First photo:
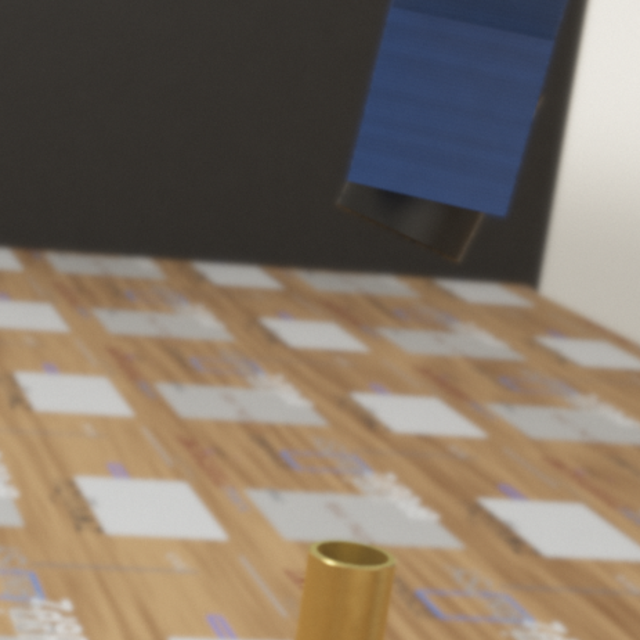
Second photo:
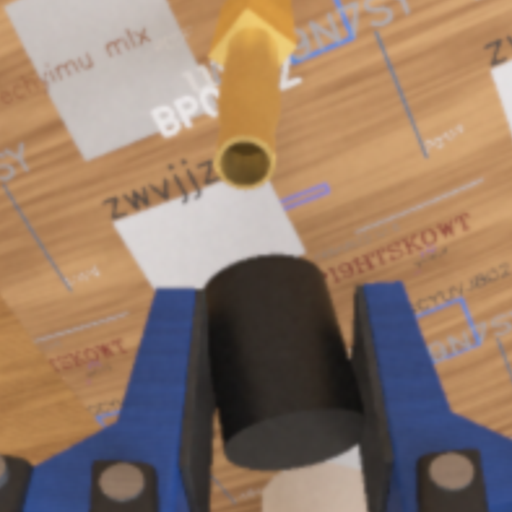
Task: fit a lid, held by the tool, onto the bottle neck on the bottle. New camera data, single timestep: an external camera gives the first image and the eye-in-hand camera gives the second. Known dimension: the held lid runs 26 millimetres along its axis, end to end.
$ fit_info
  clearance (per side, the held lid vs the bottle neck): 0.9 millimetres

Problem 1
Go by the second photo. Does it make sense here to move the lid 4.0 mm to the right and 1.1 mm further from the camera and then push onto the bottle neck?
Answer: Not yet. That move goes the wrong way. Tilt the lid's tail end 10 deg to the left and 17 deg nearer to the camera, pivoting on its leading end. Shift the lid 4.0 mm to the left and 1.1 mm further from the camera. Then guide it straight on.
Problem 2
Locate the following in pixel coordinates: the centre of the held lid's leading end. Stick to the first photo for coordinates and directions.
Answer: (396, 234)
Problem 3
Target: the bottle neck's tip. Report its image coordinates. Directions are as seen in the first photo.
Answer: (352, 553)
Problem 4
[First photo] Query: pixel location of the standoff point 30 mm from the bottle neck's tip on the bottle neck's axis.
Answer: (382, 361)
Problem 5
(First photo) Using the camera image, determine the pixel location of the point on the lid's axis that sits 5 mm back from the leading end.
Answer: (412, 203)
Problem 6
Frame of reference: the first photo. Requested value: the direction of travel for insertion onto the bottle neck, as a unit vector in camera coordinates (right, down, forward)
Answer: [-0.09, 0.96, 0.26]
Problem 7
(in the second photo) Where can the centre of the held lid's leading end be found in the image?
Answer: (263, 292)
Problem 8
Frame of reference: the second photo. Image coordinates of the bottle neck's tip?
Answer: (244, 164)
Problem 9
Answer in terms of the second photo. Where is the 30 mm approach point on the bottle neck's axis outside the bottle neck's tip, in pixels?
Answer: (240, 237)
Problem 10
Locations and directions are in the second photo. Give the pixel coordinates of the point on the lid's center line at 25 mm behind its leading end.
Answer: (295, 434)
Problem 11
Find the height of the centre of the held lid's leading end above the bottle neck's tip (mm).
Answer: 48.2 mm
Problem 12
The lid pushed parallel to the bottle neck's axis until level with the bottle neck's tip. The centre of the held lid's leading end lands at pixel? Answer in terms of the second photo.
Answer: (263, 160)
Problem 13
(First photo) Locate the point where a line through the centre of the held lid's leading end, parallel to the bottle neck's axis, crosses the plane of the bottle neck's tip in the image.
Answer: (349, 544)
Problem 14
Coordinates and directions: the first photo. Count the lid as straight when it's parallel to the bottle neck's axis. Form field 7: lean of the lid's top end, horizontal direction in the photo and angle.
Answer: Right, 18°
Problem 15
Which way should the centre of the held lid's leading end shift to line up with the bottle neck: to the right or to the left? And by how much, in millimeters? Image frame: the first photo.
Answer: right, 0.7 mm
